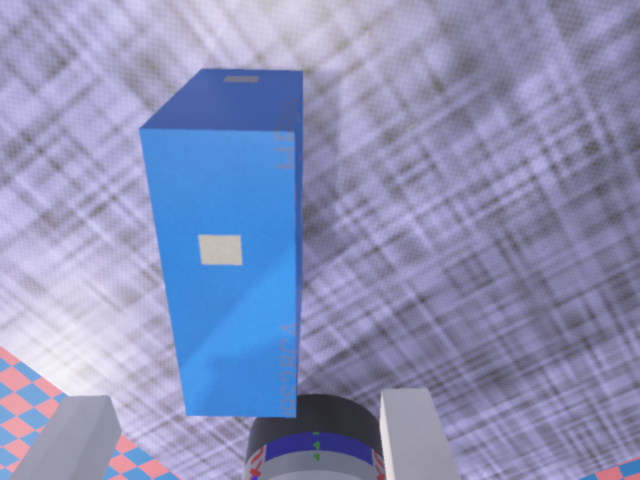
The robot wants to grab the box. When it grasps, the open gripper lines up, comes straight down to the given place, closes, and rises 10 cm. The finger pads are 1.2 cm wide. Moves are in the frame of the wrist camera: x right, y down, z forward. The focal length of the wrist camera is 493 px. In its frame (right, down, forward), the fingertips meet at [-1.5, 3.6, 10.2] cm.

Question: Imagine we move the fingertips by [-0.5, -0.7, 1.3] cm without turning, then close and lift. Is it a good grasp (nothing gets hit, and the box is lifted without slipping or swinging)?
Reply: Yes.

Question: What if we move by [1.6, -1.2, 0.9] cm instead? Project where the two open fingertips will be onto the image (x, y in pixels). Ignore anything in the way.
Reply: [205, 348] and [448, 343]

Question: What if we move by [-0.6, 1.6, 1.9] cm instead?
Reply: [125, 452] and [348, 448]

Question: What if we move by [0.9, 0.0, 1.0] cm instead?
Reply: [174, 399] and [416, 394]

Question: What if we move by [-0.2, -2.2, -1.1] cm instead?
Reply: [81, 316] and [378, 309]

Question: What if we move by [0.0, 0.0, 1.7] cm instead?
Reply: [145, 389] and [371, 384]

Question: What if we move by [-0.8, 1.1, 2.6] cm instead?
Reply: [125, 421] and [335, 416]

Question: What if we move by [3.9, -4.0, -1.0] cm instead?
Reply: [300, 222] and [595, 215]
